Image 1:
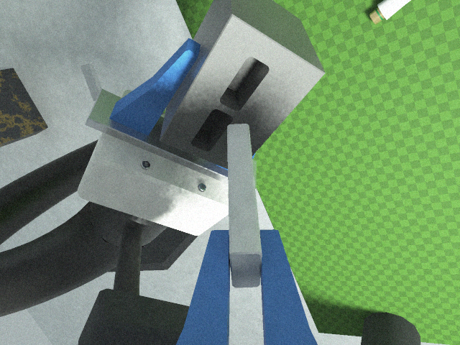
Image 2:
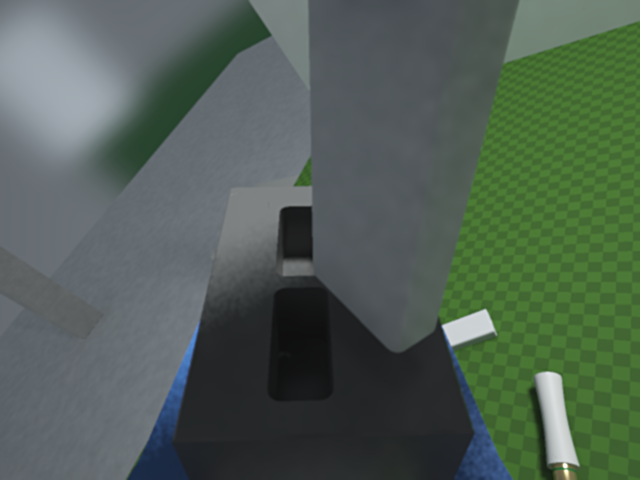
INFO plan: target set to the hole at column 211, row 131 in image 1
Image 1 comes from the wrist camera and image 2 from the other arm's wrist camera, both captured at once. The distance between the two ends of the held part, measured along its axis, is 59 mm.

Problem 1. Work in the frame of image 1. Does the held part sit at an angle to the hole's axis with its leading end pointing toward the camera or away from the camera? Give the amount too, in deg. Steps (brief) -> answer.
If it were straight, the held part would be seen about 40° from end-on
It's seen about 40° from end-on
Its back end leans 40 - 40 = 0°
So: 0 deg

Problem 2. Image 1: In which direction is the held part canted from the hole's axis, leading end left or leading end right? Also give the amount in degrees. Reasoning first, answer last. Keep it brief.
Leading end at (238, 143)
50 mm back along its center line: (244, 245)
If it were straight, that would be at (244, 245)
The difference has a component of 0.1 px left
At about 3.13 px/mm, that's 0.1 / 3.13 = 0.0 mm
Its back end leans asin(0.0 / 50) = 0° that way
So: 0 deg

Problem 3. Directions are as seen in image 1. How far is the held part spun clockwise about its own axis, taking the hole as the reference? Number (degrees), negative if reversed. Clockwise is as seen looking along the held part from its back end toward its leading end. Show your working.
Across its leading end, its midline runs from (229, 144) to (248, 143)
Matched to the hole, that would run from (230, 140) to (246, 147)
So it's rolled about 34° counterclockwise
So: -34

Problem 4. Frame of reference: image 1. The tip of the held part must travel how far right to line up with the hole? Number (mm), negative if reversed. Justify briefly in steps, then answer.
Leading end at (238, 143), hole at (211, 131)
Gap along the axis ≈ 5.0 mm
Pushed straight in, it lands at (238, 136)
Its miss has a component of 26.7 px right
Scale that way ≈ 2.28 px/mm
Offset = 26.7 / 2.28 = 11.7 mm
So: -11.7

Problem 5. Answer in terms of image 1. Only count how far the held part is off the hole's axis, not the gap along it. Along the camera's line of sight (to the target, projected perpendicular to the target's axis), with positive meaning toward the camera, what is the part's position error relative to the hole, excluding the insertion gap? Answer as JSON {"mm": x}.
{"mm": -2.9}

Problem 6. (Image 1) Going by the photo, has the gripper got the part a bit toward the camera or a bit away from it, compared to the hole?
A bit away from the camera, 2.9 mm.

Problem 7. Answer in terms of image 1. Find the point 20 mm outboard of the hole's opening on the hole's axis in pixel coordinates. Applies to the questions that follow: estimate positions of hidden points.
(210, 163)

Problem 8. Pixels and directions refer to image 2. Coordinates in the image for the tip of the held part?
(370, 298)

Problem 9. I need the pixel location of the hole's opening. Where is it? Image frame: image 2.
(300, 337)

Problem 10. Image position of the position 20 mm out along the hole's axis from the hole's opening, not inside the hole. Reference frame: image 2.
(295, 244)

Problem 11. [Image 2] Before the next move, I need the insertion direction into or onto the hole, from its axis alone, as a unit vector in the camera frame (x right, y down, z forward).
[0.00, 0.77, 0.64]

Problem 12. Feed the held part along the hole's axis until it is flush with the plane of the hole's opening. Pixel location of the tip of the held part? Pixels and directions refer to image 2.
(368, 318)

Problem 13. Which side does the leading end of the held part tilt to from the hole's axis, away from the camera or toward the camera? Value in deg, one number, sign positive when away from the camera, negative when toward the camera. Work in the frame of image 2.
0
